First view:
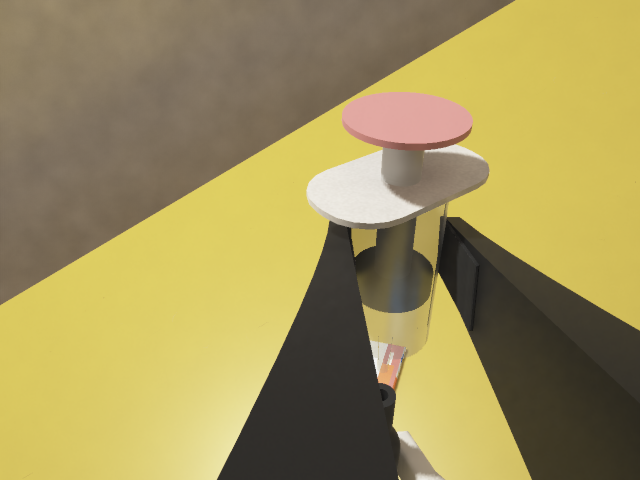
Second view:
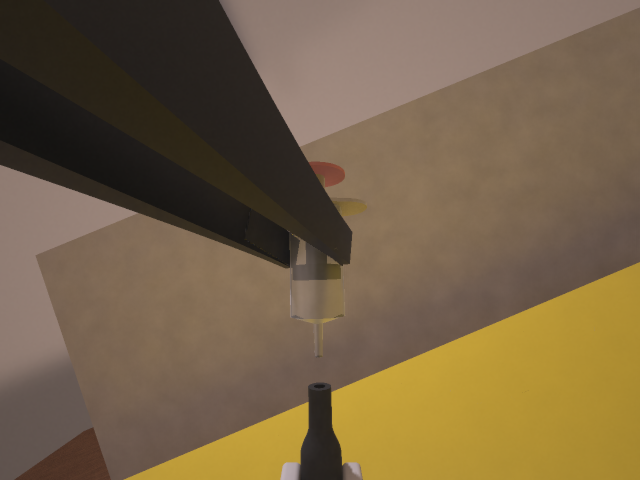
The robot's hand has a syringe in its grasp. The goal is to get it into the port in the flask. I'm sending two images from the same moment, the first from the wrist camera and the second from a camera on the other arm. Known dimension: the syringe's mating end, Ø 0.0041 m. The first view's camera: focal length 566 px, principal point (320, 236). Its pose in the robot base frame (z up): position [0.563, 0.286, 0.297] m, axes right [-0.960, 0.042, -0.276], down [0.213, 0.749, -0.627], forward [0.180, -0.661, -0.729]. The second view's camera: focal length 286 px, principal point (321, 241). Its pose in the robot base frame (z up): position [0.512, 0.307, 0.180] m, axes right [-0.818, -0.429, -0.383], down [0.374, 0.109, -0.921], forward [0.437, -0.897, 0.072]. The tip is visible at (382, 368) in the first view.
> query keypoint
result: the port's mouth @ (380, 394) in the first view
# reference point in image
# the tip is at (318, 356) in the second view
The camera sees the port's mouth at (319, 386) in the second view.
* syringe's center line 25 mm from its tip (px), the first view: (388, 305)
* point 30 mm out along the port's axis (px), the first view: (387, 323)
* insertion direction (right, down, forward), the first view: [-0.01, 0.82, 0.57]
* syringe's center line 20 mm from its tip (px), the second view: (317, 307)
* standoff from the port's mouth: 11.7 mm
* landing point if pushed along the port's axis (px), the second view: (319, 386)
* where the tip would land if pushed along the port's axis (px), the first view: (380, 394)
